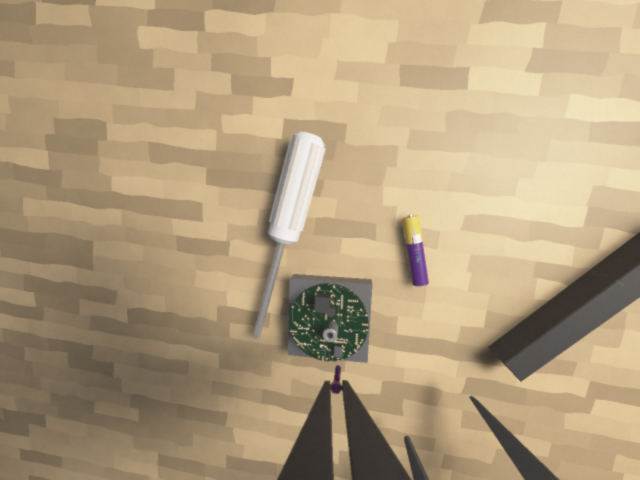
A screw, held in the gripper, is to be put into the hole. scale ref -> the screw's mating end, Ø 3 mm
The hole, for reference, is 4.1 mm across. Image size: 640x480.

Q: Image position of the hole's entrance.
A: (329, 335)
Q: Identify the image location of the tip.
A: (338, 367)
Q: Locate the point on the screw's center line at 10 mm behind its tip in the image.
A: (336, 380)
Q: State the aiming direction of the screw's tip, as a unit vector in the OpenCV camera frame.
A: [0.12, -0.14, 0.98]
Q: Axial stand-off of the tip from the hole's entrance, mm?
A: 32.4 mm
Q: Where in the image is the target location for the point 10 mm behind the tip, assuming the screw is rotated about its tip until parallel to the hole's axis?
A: (336, 380)
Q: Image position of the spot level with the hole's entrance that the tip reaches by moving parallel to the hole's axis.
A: (341, 337)
